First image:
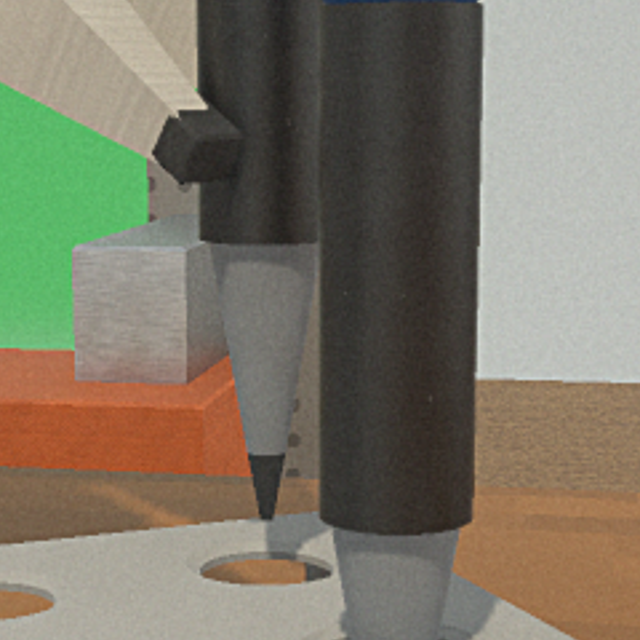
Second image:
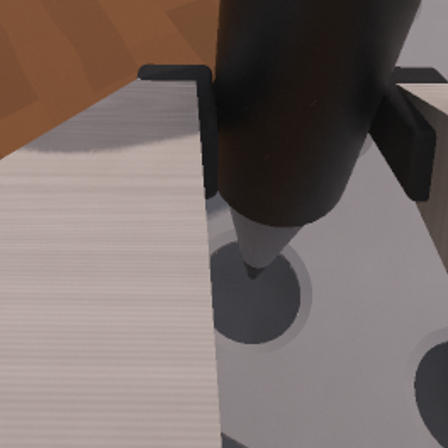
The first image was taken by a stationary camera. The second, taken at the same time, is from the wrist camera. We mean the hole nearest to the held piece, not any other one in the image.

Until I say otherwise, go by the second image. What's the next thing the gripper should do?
It's lined up and straight, so push it straight in.
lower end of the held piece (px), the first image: (266, 519)
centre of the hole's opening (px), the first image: (266, 561)
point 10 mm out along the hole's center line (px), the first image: (266, 495)
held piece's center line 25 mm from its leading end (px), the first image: (266, 348)
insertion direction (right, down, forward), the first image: [0.01, 0.98, 0.21]
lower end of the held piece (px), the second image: (252, 274)
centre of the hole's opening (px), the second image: (249, 287)
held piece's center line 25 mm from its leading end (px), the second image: (266, 213)
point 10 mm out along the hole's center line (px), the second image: (254, 267)
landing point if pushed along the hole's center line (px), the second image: (249, 286)
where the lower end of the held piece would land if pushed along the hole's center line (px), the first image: (267, 562)
